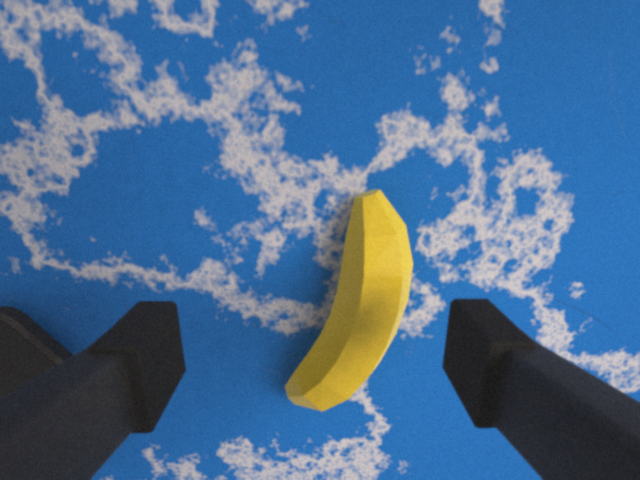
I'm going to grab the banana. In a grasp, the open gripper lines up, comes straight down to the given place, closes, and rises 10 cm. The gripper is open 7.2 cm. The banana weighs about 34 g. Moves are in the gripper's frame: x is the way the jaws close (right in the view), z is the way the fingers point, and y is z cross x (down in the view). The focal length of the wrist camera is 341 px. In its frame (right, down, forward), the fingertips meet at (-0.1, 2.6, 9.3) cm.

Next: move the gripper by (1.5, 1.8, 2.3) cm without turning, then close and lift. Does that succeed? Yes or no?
No

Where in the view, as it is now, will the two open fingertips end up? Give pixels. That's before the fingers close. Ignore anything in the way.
(254, 342) and (456, 340)

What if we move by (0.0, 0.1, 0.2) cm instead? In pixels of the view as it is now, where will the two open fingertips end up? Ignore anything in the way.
(185, 336) and (442, 333)
